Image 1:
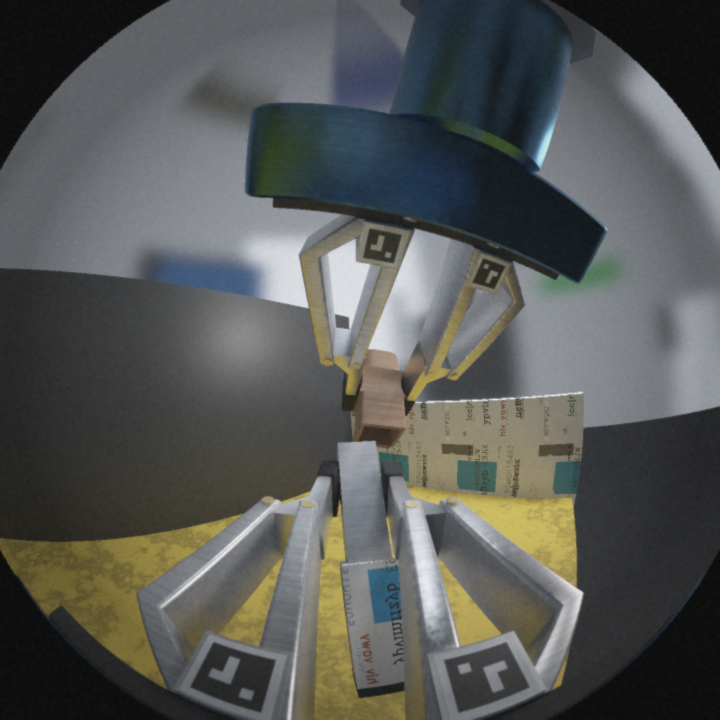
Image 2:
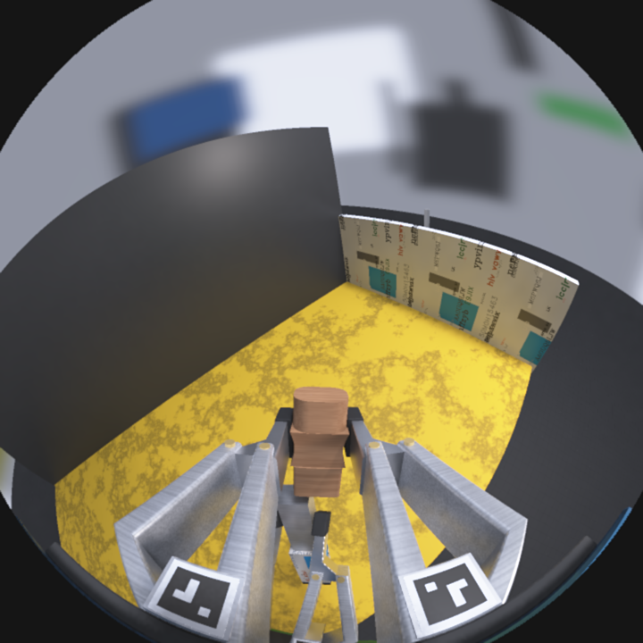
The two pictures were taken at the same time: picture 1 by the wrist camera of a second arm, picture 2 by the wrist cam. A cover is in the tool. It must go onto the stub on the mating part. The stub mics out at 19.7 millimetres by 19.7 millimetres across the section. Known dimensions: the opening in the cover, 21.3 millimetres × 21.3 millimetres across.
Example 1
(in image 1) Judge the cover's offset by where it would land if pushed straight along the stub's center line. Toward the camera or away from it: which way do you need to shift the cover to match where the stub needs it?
Toward
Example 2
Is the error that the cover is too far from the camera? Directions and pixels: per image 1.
Yes
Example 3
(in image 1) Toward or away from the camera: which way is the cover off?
Away from the camera
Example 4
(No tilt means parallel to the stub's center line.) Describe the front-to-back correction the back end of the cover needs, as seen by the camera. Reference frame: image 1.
Leaning toward the camera
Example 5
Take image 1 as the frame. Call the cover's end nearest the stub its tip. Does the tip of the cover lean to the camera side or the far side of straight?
It leans to the camera side, by 3.1°.
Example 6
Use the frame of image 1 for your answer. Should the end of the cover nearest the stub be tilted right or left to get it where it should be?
right
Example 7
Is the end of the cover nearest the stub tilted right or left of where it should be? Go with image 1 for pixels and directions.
left
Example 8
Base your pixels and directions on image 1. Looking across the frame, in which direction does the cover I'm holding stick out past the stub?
To the right.
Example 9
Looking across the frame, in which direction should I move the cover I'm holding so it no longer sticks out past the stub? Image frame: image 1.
To the left.
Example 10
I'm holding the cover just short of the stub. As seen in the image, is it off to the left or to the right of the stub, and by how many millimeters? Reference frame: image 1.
To the right, 14.2 mm
